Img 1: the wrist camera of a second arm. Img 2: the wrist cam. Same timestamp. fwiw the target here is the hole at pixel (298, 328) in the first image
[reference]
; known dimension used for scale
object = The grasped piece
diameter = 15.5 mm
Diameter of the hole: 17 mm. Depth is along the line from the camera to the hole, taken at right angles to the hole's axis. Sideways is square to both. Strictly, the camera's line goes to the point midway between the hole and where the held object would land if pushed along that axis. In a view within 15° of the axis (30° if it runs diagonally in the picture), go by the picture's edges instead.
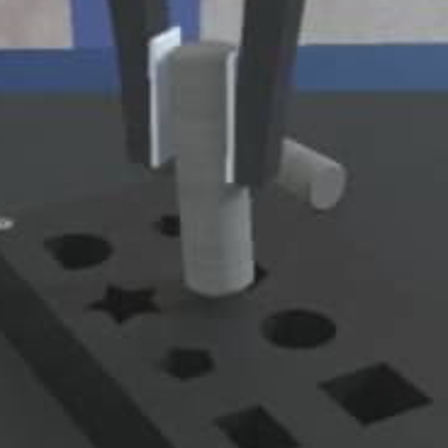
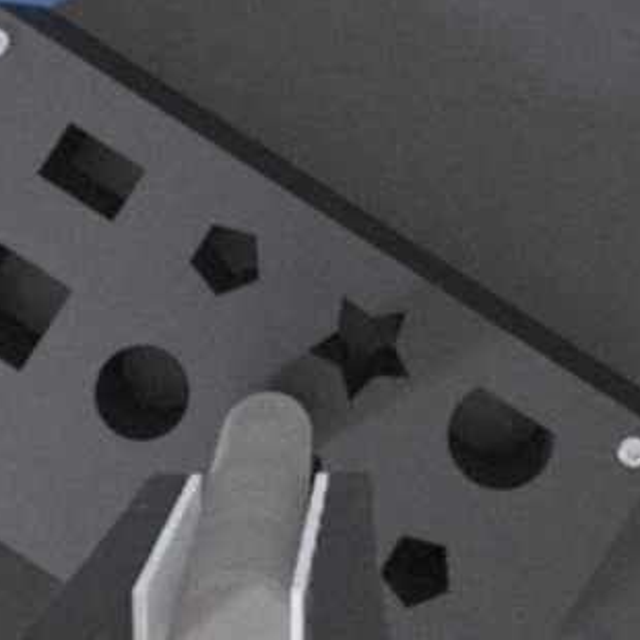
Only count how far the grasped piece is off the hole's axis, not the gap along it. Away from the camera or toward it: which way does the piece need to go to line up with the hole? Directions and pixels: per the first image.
toward
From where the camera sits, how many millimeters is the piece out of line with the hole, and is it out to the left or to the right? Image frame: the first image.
17.7 mm, to the left
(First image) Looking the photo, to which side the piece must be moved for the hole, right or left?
Right
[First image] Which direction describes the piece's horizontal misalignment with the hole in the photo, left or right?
Left
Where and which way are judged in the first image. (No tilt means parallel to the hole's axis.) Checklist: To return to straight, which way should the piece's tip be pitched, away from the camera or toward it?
The tip should be pitched 4° away from the camera.
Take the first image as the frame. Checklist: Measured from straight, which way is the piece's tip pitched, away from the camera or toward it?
The tip is pitched 4° toward the camera.
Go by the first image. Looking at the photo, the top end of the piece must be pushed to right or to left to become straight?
right
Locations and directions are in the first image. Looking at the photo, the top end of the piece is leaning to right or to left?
left
